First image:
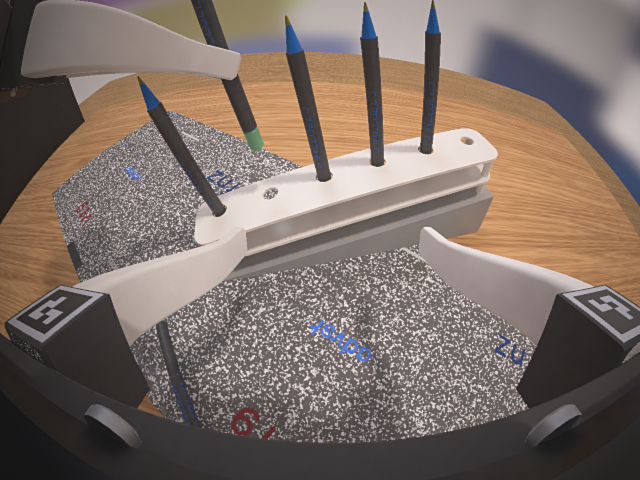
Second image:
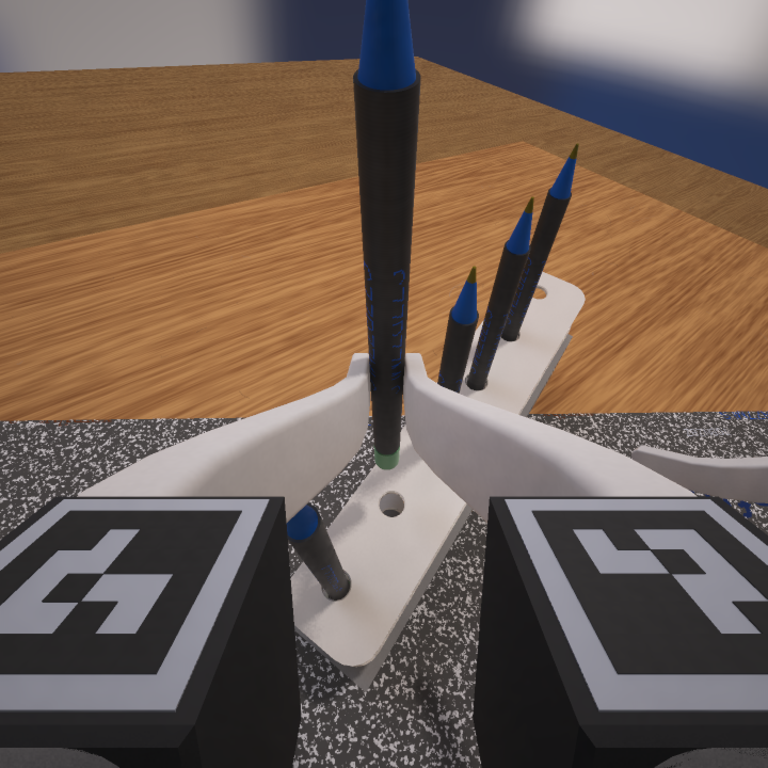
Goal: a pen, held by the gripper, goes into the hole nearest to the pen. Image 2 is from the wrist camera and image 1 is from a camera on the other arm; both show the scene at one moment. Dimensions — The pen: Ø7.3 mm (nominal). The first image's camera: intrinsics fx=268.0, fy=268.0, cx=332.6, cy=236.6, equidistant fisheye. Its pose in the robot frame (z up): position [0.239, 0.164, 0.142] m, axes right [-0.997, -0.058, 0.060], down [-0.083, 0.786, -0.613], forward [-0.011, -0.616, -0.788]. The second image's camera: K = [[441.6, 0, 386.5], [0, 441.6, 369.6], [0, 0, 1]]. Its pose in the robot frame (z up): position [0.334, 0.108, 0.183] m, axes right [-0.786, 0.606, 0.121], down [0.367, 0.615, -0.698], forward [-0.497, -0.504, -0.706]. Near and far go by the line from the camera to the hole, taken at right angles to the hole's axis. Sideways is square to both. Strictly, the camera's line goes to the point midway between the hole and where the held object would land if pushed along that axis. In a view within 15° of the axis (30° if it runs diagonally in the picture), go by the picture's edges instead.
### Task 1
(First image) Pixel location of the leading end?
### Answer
(257, 147)
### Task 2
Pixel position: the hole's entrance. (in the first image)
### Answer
(270, 193)
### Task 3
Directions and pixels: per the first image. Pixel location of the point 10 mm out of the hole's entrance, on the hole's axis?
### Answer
(264, 179)
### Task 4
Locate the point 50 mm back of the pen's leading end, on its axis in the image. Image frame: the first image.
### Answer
(220, 53)
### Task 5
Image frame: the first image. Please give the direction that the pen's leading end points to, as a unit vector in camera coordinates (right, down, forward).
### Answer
[0.15, 0.56, 0.81]
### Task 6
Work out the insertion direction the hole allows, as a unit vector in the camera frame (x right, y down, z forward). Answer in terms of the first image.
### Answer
[0.15, 0.56, 0.81]
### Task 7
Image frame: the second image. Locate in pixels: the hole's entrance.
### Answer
(391, 504)
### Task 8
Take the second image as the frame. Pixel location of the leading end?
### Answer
(387, 459)
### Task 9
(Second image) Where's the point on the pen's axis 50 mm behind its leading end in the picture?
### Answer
(387, 362)
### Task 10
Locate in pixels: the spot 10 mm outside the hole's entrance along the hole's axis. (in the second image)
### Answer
(392, 494)
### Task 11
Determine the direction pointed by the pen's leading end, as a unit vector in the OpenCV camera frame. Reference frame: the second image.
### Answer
[0.00, 0.57, 0.82]
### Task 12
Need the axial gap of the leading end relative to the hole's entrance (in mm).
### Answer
27 mm
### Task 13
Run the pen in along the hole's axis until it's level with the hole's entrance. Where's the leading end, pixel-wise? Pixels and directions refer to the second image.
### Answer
(387, 490)
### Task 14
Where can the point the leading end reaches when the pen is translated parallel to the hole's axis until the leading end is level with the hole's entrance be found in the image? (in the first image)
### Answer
(274, 186)
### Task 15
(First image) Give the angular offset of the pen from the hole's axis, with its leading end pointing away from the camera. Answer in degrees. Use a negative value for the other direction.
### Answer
0
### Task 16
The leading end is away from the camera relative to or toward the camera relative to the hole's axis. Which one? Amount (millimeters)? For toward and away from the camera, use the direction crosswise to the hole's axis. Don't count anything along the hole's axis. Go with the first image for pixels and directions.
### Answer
Away, 3 mm
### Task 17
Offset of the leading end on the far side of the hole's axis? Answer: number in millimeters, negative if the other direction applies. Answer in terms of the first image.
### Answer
+3
